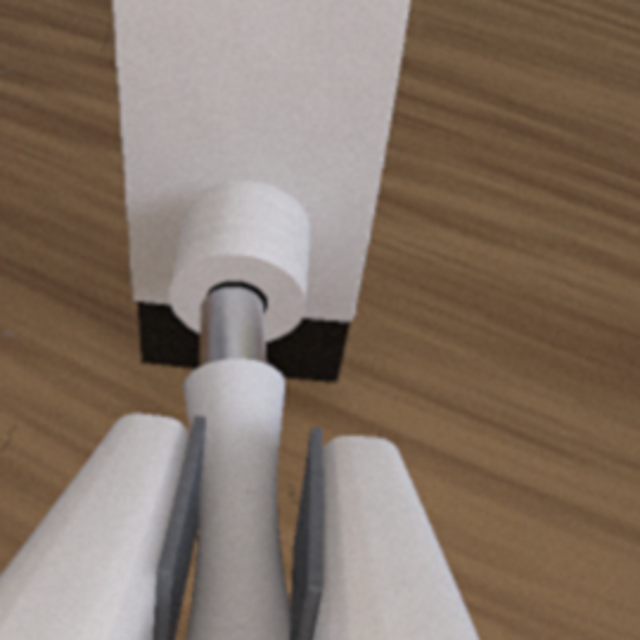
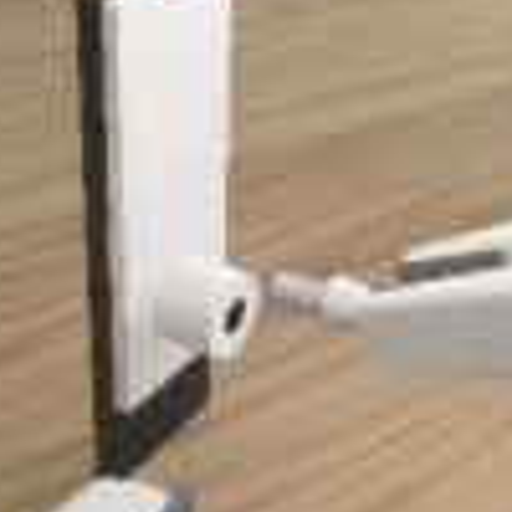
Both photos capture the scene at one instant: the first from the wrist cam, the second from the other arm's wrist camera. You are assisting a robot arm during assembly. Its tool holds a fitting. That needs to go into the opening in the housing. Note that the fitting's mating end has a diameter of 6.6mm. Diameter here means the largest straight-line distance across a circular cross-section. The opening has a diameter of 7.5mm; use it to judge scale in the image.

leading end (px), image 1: [231, 306]
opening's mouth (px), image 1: [236, 301]
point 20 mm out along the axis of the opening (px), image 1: [216, 445]
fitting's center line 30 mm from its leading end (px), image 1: [239, 578]
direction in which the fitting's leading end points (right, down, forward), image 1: [0.02, -0.70, 0.71]
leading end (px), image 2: [277, 287]
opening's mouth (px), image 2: [234, 316]
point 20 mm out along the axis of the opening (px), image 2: [331, 350]
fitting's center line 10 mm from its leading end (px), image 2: [330, 302]
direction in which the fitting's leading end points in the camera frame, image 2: [-0.95, -0.25, 0.20]
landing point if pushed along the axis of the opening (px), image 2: [235, 273]
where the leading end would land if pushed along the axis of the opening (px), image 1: [239, 247]
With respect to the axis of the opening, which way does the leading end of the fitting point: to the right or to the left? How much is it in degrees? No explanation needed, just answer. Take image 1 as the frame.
left, 8°
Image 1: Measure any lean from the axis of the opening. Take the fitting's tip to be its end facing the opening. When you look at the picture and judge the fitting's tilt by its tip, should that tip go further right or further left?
The tip should go further right.
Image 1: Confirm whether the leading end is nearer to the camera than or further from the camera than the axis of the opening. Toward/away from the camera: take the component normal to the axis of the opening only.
nearer
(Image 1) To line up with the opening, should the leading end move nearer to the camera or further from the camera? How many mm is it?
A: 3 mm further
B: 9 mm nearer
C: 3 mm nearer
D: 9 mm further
D
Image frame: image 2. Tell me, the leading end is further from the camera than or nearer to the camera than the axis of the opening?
nearer
